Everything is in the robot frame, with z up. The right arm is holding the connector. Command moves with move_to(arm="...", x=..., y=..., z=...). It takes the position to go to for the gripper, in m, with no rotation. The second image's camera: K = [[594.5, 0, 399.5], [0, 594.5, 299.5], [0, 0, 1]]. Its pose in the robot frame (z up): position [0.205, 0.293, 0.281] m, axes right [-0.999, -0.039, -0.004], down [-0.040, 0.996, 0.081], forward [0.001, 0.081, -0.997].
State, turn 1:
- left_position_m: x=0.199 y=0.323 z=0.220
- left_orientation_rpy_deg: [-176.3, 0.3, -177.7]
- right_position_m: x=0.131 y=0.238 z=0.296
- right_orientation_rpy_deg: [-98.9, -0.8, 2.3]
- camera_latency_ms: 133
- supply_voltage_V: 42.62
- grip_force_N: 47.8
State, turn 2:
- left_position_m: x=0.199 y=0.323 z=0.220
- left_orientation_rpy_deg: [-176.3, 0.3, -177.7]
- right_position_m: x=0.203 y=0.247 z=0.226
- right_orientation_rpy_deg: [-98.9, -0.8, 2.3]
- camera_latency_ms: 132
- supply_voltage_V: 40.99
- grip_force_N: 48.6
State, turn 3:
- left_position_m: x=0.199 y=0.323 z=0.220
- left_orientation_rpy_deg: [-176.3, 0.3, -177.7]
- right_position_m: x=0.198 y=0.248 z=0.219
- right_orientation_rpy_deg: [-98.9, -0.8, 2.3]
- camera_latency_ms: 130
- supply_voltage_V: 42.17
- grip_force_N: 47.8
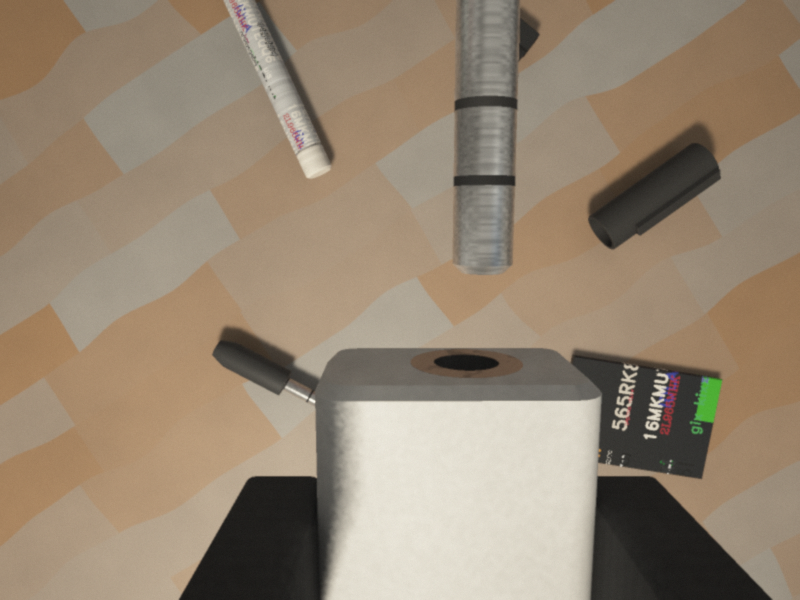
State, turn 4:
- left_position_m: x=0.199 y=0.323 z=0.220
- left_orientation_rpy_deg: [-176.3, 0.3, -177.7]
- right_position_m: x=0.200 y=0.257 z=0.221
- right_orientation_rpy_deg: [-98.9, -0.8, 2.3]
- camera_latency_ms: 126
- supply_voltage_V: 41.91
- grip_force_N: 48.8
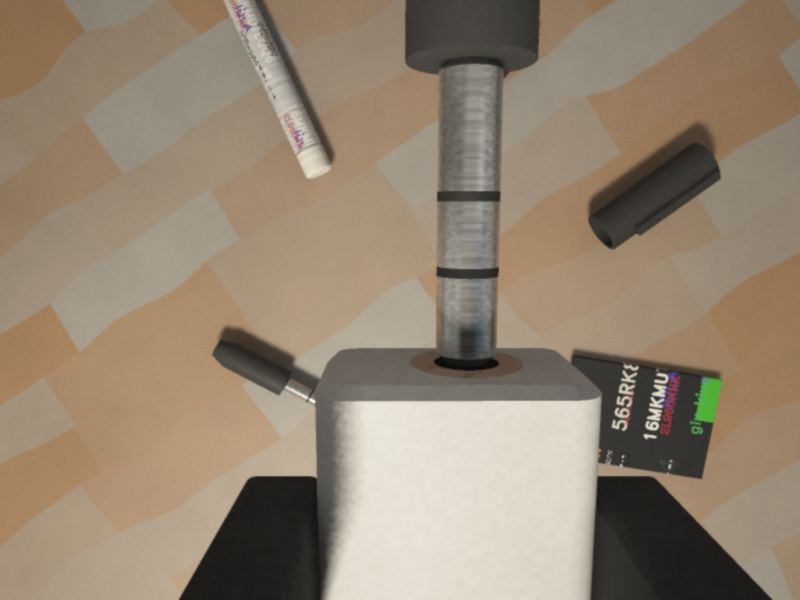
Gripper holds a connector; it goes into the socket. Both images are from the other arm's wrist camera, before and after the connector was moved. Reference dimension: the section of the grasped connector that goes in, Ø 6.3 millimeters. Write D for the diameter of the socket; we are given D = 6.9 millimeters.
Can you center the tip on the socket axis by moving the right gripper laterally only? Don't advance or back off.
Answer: move_to(arm="right", x=0.200, y=0.257, z=0.221)
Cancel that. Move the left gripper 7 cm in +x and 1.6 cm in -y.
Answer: move_to(arm="left", x=0.269, y=0.307, z=0.220)
